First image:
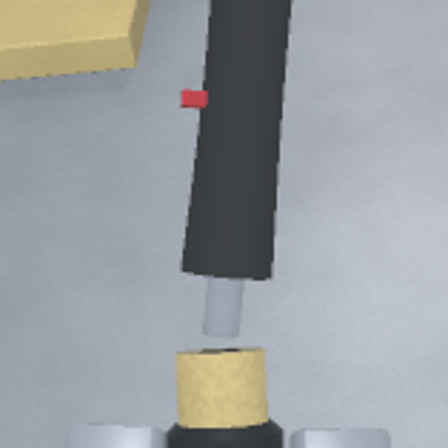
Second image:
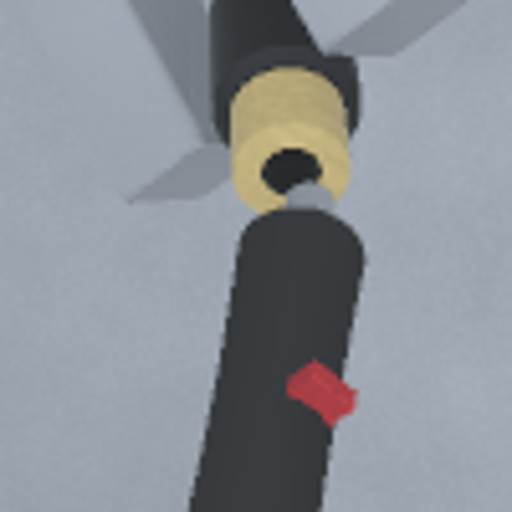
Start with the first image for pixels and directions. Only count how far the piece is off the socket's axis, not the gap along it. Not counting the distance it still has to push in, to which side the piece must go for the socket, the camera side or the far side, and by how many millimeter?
To the camera side, 2 mm.

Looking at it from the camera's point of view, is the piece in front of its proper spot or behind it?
behind

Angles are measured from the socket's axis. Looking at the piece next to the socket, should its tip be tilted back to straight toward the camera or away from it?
Its tip should be tilted back toward the camera.

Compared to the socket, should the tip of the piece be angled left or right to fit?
Right.

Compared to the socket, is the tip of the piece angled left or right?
Left.

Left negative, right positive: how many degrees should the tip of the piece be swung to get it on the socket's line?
8°
